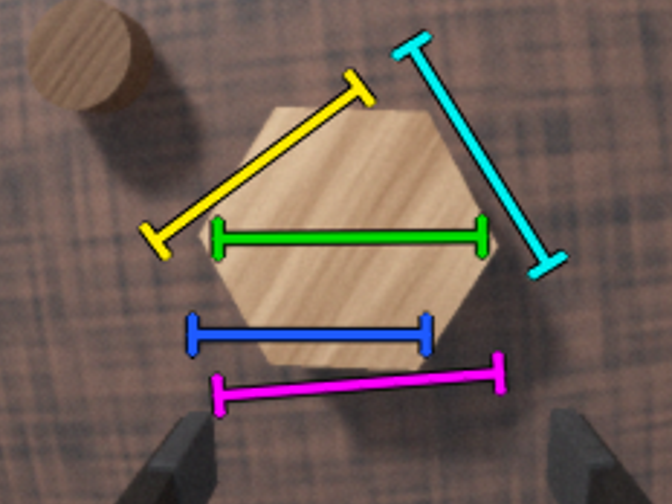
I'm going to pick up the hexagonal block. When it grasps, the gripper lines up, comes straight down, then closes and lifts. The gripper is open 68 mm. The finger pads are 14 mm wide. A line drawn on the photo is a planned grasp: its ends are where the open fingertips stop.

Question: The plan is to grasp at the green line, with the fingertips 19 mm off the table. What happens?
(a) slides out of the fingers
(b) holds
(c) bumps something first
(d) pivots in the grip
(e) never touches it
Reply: c
